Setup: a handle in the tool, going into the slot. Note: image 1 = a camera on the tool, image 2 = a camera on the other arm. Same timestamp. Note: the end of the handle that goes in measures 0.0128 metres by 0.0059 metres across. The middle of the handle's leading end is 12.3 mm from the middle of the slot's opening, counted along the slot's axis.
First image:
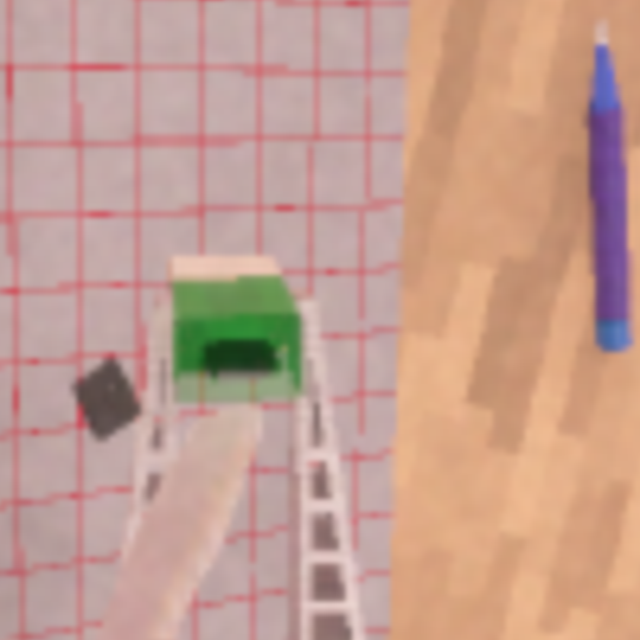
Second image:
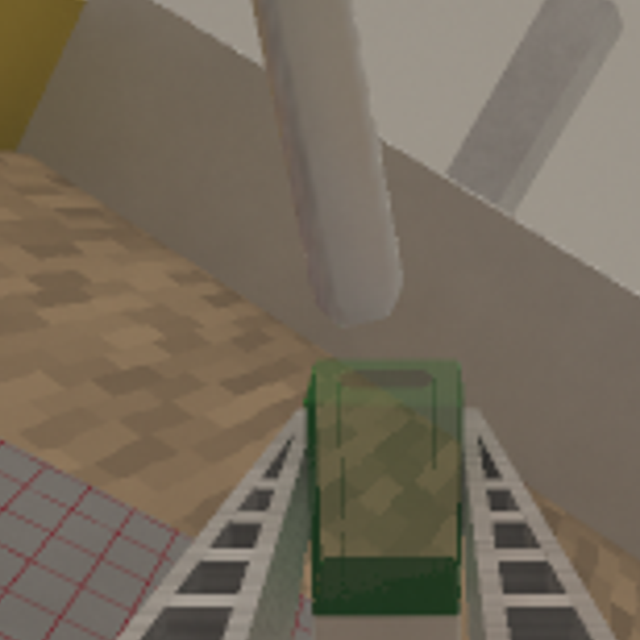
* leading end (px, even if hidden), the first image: (229, 420)
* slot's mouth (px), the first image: (239, 359)
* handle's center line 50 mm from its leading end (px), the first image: (190, 508)
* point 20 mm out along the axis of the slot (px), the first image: (247, 388)
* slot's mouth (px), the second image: (385, 379)
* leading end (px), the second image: (364, 319)
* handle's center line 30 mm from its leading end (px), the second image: (322, 102)
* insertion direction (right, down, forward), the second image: [0.00, 0.95, 0.31]
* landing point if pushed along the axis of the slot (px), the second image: (366, 400)
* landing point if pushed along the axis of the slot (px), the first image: (225, 401)

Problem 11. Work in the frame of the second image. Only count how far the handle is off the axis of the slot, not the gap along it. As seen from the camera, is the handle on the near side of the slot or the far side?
near

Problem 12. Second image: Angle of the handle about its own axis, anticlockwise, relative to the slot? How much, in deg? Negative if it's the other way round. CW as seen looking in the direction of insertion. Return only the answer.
19.4

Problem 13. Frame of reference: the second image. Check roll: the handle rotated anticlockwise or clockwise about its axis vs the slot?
anticlockwise

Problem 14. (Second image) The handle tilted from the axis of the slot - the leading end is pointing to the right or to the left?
right

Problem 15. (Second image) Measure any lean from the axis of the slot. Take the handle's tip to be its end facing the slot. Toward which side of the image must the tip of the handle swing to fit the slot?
Left

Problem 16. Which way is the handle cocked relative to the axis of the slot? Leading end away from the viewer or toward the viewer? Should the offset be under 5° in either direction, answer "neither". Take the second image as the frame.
neither

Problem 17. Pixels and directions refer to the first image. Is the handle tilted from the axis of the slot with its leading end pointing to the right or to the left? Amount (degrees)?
right, 8.9°

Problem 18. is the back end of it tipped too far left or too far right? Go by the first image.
left
